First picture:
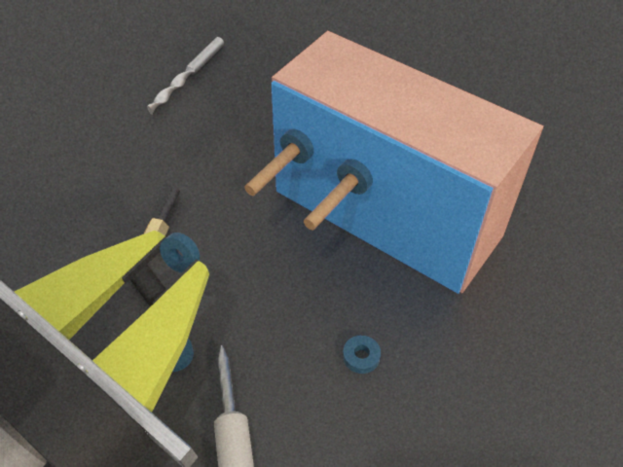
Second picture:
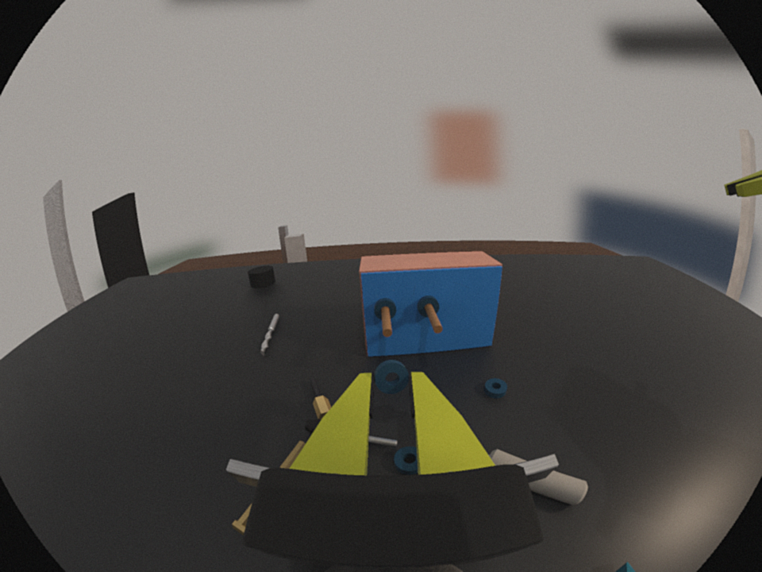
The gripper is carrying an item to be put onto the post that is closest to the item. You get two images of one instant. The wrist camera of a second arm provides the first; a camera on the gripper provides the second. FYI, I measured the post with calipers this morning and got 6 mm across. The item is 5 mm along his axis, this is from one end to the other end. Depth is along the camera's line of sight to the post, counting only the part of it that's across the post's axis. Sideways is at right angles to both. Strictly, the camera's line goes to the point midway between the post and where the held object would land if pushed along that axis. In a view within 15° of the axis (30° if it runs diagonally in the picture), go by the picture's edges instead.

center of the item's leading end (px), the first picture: (183, 249)
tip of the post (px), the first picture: (249, 190)
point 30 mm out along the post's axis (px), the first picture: (205, 232)
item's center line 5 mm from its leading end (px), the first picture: (176, 255)
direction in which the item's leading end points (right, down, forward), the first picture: [0.45, -0.47, 0.76]
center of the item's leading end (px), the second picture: (390, 375)
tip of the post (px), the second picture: (387, 333)
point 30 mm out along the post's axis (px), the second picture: (390, 361)
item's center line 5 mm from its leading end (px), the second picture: (392, 378)
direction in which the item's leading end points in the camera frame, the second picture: [-0.15, -0.05, 0.99]
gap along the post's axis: 43 mm
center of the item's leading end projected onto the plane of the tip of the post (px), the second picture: (386, 331)
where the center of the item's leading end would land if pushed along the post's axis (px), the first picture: (248, 188)
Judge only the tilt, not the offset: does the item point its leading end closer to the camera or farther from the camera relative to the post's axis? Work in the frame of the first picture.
farther
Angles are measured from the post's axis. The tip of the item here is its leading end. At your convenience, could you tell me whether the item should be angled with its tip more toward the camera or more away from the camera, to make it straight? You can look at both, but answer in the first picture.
Toward
